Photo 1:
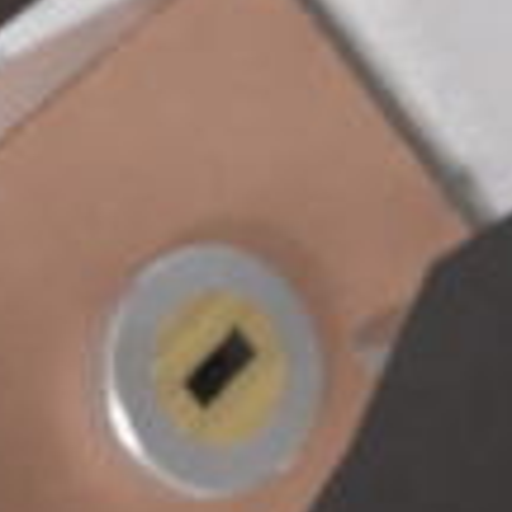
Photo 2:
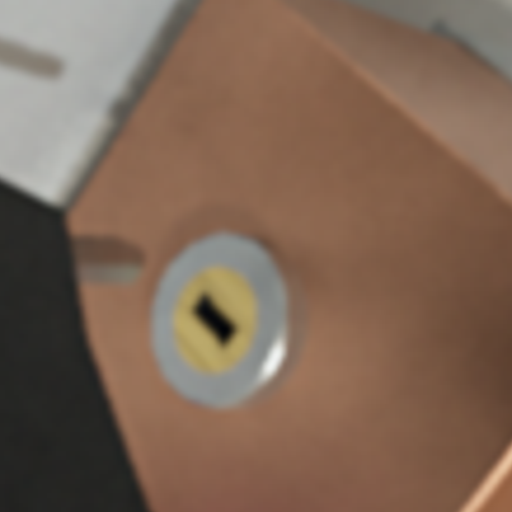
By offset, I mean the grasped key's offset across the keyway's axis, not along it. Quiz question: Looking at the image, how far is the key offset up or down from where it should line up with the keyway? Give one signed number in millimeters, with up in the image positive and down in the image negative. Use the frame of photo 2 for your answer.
+6 mm

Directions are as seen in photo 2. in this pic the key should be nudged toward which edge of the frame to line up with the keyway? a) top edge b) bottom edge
b

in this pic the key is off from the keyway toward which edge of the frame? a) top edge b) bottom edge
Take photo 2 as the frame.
a

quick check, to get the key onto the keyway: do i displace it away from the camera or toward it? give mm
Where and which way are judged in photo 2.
toward the camera, 2 mm

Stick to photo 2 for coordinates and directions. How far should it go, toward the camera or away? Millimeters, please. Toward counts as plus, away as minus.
+2 mm

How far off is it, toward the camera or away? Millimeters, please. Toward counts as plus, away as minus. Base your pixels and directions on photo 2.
-2 mm

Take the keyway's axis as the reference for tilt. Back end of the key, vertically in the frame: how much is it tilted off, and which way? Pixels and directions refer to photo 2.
4°, down

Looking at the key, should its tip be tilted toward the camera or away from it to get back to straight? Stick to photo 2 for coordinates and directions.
toward

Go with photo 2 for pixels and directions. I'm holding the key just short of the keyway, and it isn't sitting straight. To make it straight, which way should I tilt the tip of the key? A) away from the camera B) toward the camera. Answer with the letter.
B

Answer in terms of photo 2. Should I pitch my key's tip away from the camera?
No.
